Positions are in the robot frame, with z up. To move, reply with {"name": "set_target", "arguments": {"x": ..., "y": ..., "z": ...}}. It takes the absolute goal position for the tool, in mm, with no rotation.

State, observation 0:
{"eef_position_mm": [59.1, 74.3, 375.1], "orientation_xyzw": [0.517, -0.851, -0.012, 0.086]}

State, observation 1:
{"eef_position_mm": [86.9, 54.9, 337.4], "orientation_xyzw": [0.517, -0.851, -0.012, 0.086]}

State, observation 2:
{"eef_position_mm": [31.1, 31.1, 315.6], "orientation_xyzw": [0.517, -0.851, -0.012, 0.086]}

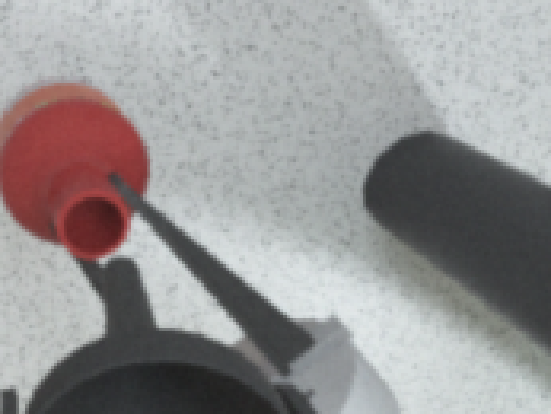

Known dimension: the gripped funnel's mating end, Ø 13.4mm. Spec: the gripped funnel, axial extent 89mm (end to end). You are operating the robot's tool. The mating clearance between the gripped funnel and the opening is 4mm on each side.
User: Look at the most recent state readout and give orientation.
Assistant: [0.517, -0.851, -0.012, 0.086]
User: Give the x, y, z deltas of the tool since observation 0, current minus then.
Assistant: [-28.0, -43.2, -59.5]
